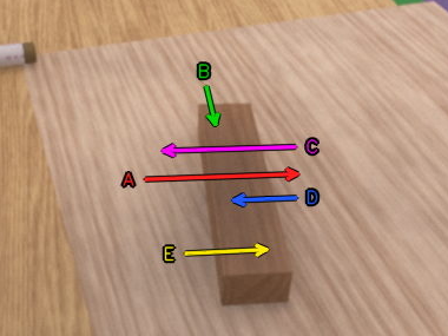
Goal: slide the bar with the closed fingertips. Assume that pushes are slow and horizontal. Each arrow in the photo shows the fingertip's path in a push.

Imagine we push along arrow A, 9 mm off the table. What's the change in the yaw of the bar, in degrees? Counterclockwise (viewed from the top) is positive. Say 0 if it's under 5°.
-43
